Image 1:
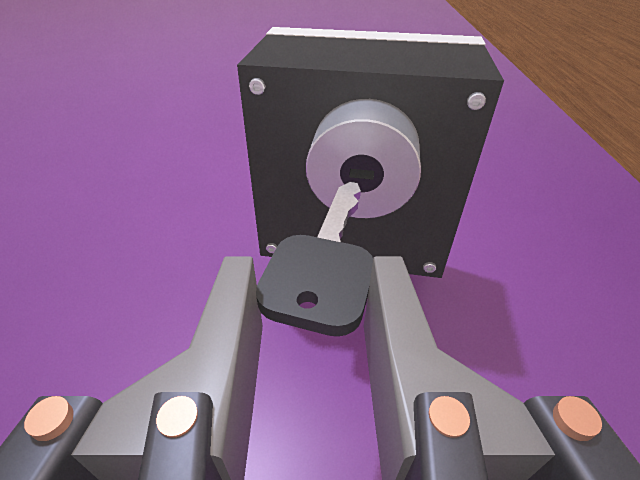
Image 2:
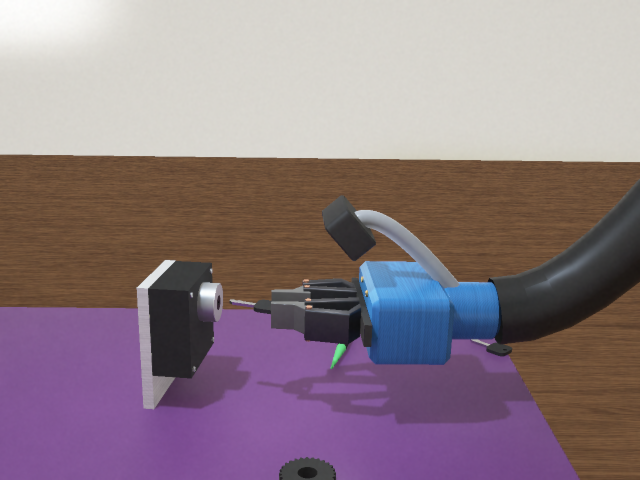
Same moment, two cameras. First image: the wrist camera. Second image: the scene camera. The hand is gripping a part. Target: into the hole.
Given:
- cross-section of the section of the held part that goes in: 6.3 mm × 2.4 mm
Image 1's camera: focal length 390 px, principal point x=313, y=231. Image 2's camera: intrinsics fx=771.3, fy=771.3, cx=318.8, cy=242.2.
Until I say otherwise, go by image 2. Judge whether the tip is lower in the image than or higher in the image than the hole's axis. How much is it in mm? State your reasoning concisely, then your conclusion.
Tip at x=229, y=301, hole at x=218, y=302
Gap along the axis ≈ 9.8 mm
Pushed straight in, it lands at x=218, y=300
Its miss has a component of 1.9 px up in the image
Scale that way ≈ 1.22 px/mm
Offset = 1.9 / 1.22 = 1.6 mm
Final answer: 1.6 mm higher
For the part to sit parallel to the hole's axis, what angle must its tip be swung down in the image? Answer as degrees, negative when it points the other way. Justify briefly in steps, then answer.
Tip at x=229, y=301
30 mm back along its center line: x=264, y=306
If it were straight, that would be at x=265, y=303
The difference has a component of 3.0 px down in the image
At about 1.24 px/mm, that's 3.0 / 1.24 = 2.4 mm
Its tail end leans asin(2.4 / 30) = 5° that way, so its tip points up in the image
Final answer: +5
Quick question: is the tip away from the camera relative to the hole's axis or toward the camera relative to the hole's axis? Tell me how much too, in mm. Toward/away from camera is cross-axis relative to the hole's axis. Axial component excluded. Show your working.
Image 2: tip at x=229, y=301, hole at x=218, y=302
Image 1: tip at x=353, y=186, hole at x=361, y=174
Let g be the gap along the axis, d the offset away from image 2's camera, and s the offset downward in image 2
s ≈ -1.5 mm
In image 2 it looks 9.0 mm out along the axis: 0.97 g + 0.24 d = 9.0
In image 1 it looks -1.6 mm across the axis (right is positive): 0.95 d - 0.32 s = -1.6
Solving: g = 9.8 mm, d = -2.2 mm
Final answer: 2.2 mm toward
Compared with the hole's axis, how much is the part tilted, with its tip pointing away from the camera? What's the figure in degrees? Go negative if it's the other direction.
+6
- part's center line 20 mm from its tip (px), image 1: x=333, y=237
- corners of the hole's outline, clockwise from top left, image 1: x=349, y=168, x=374, y=170, x=373, y=179, x=349, y=177
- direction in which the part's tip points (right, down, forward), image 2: [-0.97, -0.12, 0.22]
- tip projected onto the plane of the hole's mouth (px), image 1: x=356, y=166
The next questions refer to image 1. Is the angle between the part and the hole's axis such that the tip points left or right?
right
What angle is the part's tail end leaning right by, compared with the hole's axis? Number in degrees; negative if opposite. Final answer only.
-7
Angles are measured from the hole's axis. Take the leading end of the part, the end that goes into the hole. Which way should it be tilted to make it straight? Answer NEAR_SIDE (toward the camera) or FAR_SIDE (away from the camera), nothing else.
FAR_SIDE
